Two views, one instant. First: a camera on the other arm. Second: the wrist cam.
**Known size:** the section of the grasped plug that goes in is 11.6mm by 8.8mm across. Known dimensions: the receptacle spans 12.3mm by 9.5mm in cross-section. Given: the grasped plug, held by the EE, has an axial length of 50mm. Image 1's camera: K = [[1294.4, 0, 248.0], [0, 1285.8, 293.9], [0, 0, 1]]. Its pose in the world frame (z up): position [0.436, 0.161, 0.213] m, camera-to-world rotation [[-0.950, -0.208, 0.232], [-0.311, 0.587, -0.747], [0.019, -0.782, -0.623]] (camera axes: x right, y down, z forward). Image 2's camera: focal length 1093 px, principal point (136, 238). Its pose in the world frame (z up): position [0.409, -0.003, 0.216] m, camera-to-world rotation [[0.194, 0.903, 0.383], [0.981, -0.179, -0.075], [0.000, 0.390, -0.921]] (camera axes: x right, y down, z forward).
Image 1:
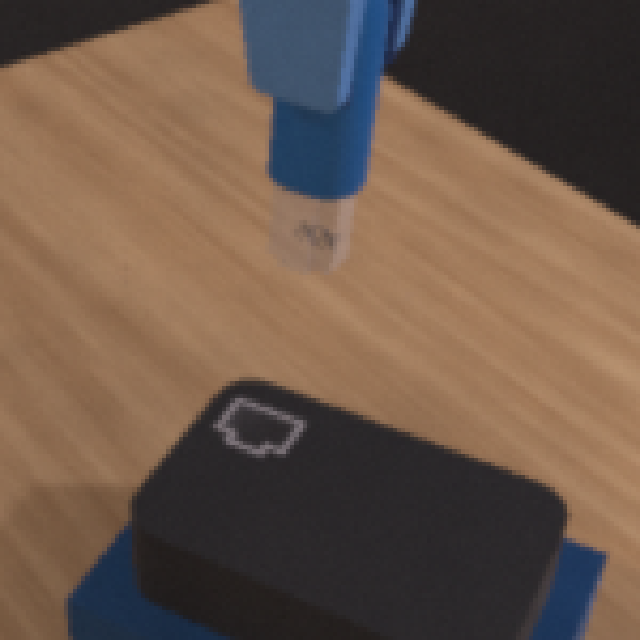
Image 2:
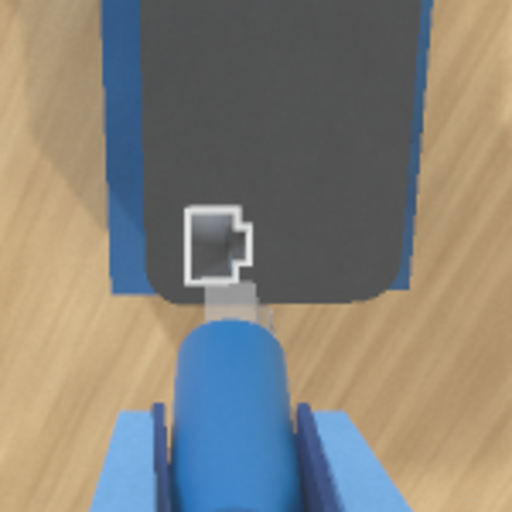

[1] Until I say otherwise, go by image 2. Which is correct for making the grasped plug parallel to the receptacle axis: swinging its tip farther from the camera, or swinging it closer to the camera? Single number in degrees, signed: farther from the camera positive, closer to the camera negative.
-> -1.8
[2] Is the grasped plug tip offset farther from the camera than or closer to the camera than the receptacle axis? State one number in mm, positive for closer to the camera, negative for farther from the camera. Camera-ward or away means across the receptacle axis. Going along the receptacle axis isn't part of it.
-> +7.3
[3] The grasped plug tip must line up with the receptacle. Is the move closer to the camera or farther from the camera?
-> Farther
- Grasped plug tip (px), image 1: (307, 256)
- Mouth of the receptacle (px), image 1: (260, 425)
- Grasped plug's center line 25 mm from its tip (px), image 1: (322, 121)
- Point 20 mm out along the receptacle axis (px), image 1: (263, 344)
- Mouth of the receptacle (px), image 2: (212, 246)
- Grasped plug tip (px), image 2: (229, 320)
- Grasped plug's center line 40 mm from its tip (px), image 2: (233, 497)
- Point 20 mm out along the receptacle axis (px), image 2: (220, 297)
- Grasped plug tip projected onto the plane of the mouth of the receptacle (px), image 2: (209, 206)
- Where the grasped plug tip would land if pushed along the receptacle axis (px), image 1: (296, 437)
